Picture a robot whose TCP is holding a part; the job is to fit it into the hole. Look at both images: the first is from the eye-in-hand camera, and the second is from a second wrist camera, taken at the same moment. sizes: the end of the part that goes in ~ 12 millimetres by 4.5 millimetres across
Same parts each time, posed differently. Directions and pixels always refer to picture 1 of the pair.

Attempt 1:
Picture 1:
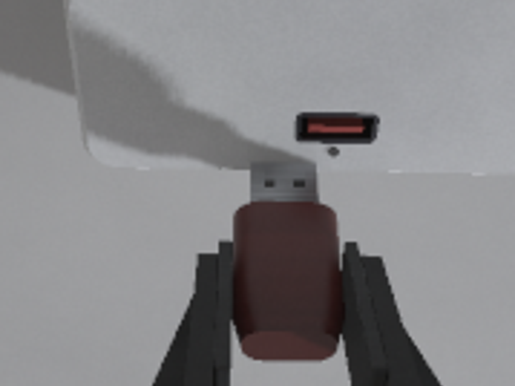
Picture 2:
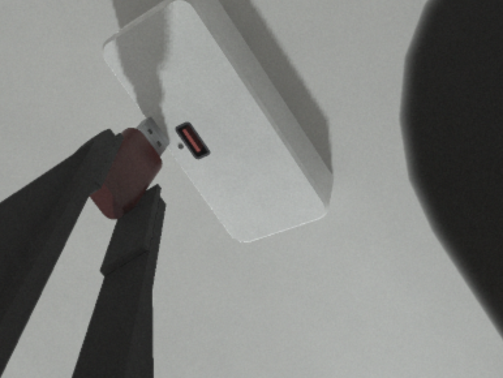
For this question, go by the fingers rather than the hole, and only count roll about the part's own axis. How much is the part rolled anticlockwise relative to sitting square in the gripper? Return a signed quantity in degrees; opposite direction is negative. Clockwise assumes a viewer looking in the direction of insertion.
0
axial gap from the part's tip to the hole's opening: 0.2 mm

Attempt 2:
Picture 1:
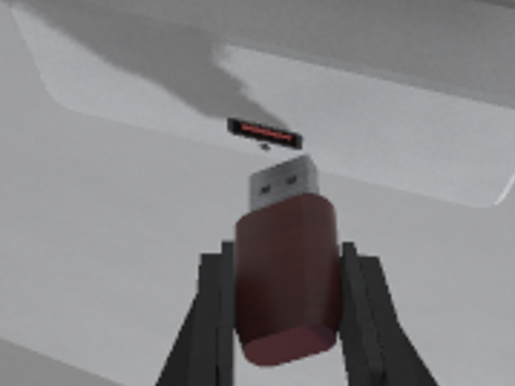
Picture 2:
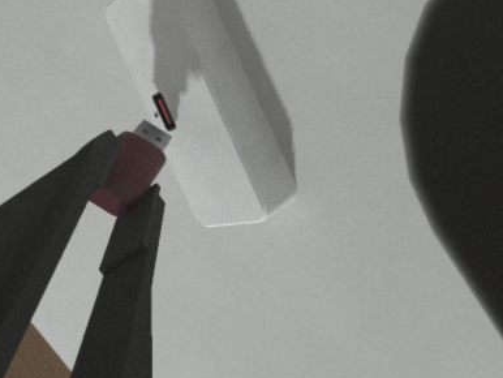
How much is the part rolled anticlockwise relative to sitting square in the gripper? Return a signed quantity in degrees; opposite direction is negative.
29
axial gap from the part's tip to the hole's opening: 6.3 mm

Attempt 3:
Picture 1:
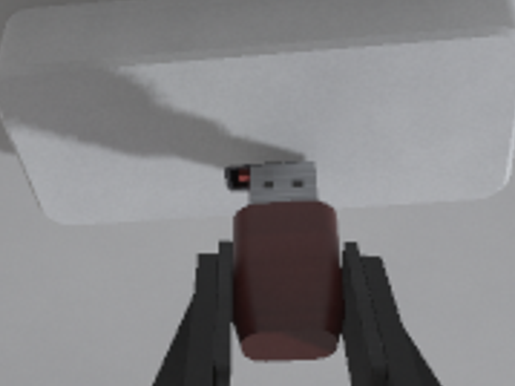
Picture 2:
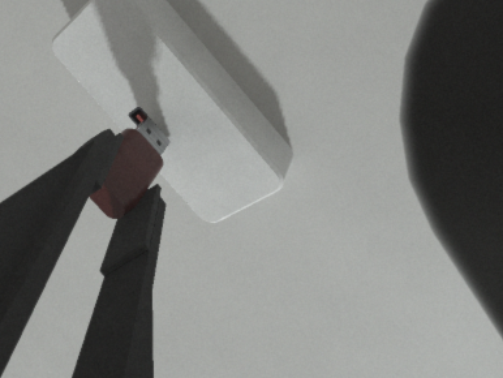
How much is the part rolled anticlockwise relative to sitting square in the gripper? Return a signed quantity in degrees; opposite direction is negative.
7
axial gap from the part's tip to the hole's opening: 1.2 mm

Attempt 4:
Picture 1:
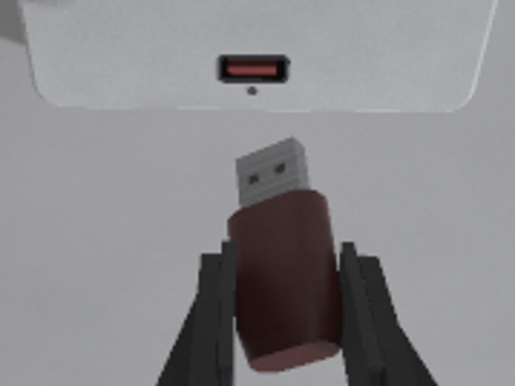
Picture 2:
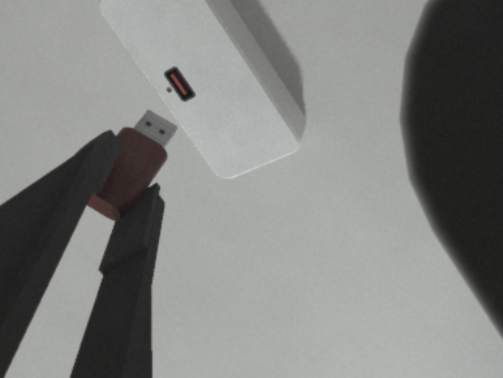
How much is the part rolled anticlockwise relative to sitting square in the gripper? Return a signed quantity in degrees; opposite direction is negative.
31
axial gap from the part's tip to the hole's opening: 27.3 mm

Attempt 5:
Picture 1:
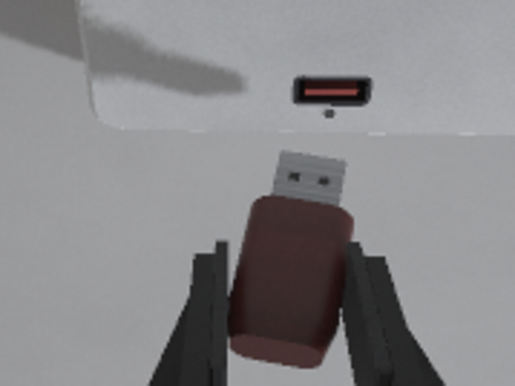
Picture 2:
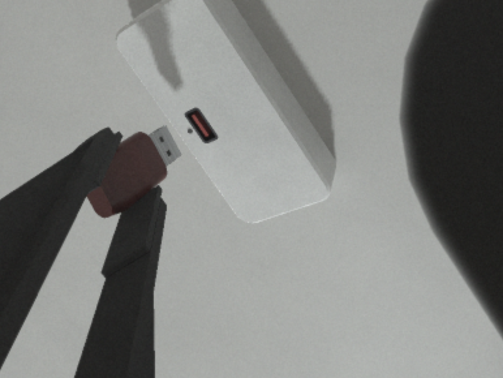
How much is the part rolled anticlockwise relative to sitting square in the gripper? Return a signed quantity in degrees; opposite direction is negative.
0
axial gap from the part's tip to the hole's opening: 12.1 mm

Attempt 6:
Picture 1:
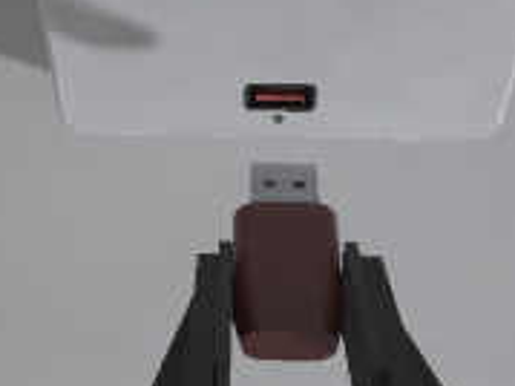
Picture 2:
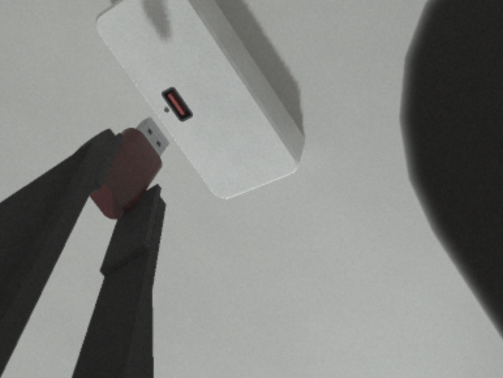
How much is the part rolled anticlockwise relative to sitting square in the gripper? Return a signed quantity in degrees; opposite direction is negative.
0
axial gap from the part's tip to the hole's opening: 21.3 mm
